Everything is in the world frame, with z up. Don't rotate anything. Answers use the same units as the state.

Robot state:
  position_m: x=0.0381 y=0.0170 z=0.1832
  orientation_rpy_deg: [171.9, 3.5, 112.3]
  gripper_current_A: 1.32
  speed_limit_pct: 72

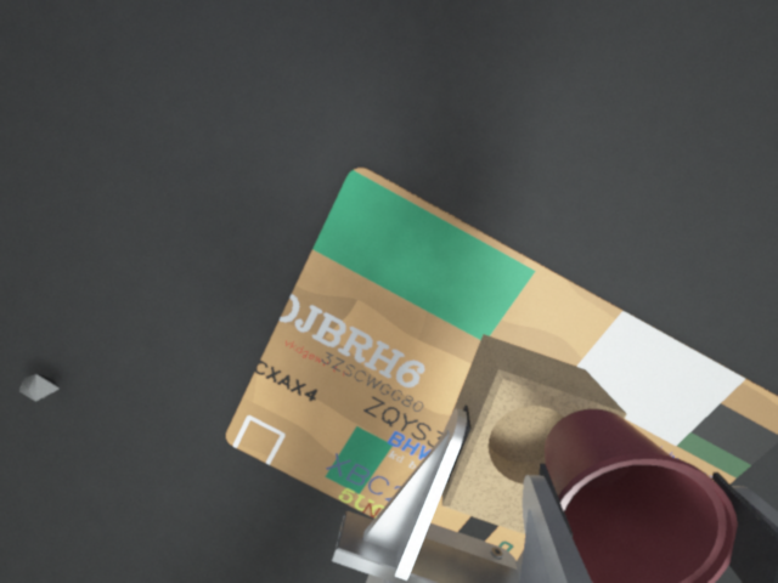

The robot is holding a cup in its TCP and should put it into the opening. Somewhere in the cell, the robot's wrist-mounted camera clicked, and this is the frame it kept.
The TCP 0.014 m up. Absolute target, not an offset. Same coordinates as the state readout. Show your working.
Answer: Now at x=0.0381 y=0.0170 z=0.1832
Move by x=0.0000 y=0.0000 z=0.0140
x: 0.0381 + 0.0000 = 0.0381
y: 0.0170 + 0.0000 = 0.0170
z: 0.1832 + 0.0140 = 0.1972
Final answer: x=0.0381 y=0.0170 z=0.1972
